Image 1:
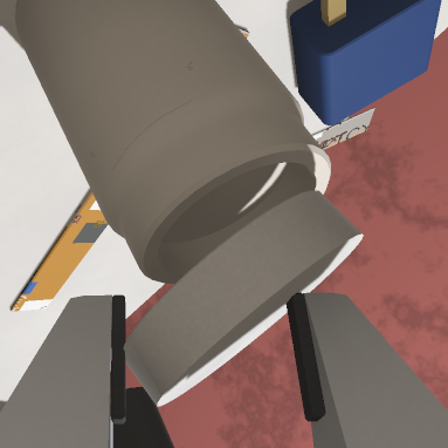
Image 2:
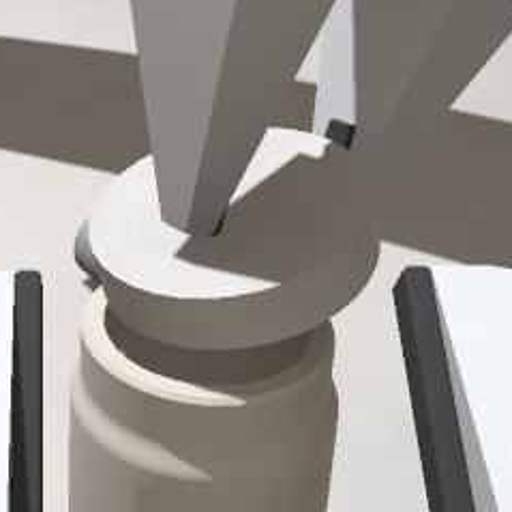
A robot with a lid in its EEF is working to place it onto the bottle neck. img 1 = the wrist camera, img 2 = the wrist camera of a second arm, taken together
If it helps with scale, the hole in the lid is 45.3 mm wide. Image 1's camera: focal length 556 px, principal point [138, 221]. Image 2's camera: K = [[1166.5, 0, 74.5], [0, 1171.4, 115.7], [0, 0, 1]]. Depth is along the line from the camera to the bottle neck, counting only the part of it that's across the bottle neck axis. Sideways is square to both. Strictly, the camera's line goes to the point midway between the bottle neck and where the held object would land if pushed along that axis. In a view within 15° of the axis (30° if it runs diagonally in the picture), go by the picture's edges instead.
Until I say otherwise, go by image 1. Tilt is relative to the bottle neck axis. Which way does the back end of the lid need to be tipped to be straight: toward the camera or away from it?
The back end needs to be tipped toward the camera.
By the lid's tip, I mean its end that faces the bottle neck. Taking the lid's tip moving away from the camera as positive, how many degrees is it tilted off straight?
-11°
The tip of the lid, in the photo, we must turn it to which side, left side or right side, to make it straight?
right
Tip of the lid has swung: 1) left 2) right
1
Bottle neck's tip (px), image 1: [237, 224]
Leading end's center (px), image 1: [223, 279]
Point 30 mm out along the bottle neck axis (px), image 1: [318, 353]
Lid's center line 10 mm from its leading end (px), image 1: [257, 319]
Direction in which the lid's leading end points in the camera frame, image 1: [-0.60, -0.72, 0.35]
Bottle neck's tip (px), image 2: [207, 320]
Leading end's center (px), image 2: [237, 254]
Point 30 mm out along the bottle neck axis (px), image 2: [216, 169]
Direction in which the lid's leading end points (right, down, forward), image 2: [0.23, 0.85, 0.48]
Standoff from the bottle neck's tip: 10 mm
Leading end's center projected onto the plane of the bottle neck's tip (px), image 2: [234, 300]
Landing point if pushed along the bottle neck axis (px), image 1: [200, 240]
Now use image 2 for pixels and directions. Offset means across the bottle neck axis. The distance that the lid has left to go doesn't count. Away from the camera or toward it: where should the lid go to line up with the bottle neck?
Toward it
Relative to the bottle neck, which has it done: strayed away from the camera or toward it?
away
